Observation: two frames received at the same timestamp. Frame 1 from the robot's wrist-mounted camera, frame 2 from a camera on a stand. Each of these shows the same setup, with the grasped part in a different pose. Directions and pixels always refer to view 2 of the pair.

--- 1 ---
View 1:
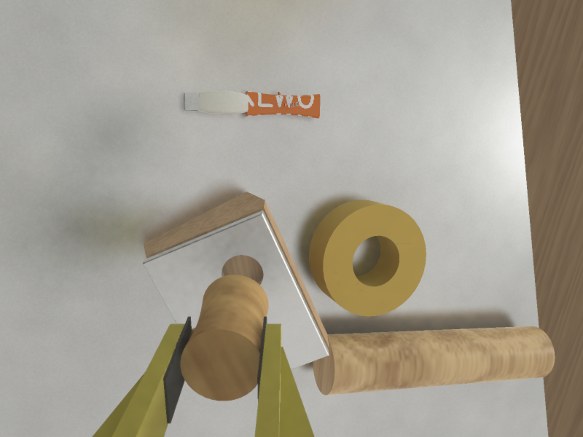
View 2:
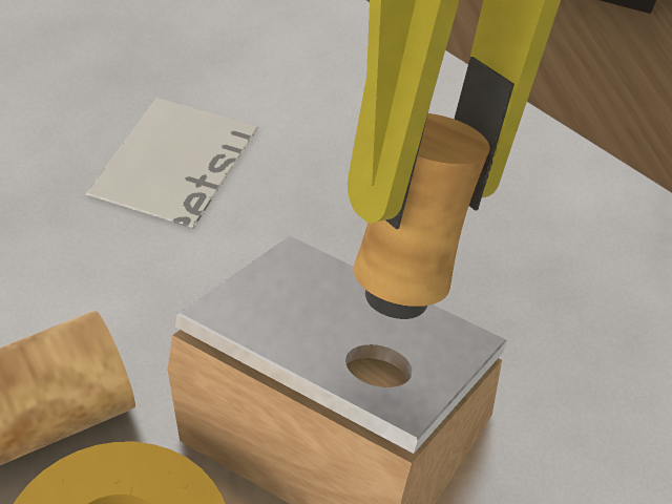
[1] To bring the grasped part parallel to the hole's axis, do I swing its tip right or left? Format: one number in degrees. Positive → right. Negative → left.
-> 0.0
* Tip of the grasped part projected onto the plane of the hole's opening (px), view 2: (378, 365)
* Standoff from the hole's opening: 17 mm

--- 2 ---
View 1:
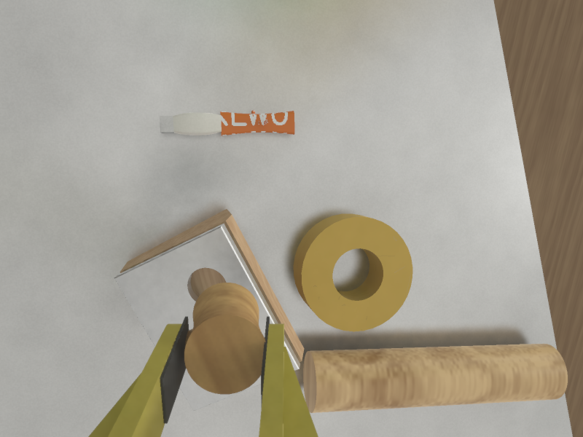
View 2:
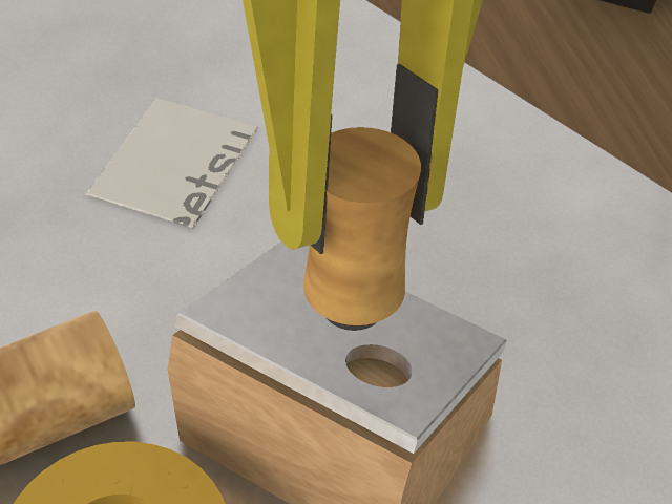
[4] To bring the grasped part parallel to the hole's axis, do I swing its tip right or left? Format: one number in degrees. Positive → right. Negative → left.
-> -5.4
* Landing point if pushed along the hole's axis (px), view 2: (335, 378)
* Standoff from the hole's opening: 19 mm

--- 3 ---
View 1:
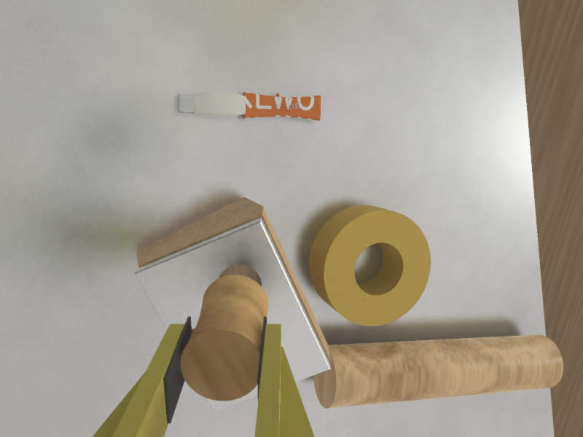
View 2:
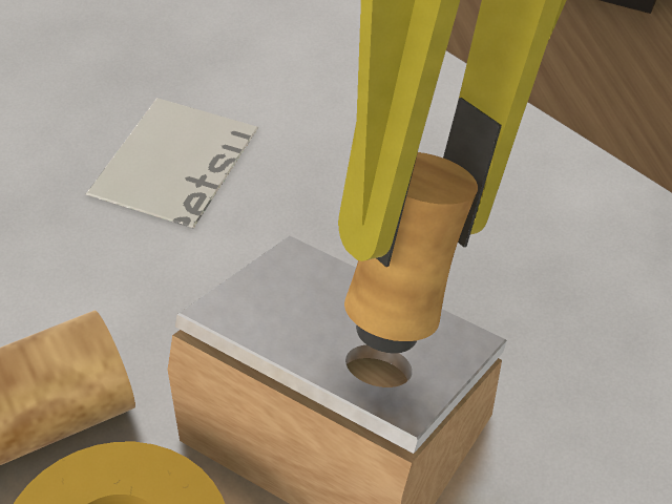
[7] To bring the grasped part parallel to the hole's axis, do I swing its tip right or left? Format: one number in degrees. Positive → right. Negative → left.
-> 0.0
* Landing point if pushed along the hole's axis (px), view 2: (378, 365)
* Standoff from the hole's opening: 8 mm

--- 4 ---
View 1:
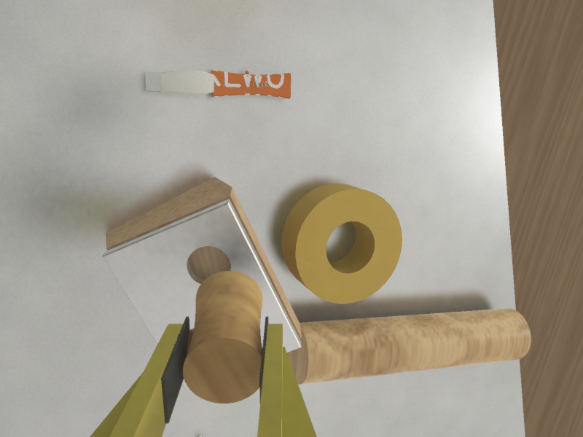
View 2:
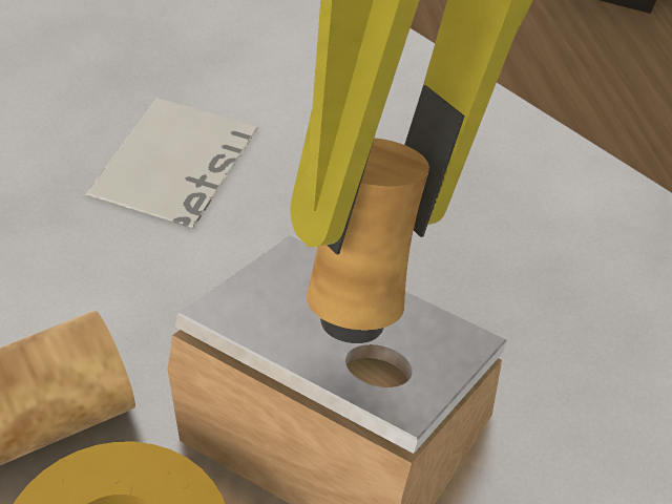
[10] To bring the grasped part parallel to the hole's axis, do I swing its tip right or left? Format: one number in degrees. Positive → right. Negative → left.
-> -3.9
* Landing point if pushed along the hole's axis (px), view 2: (342, 366)
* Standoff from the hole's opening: 11 mm
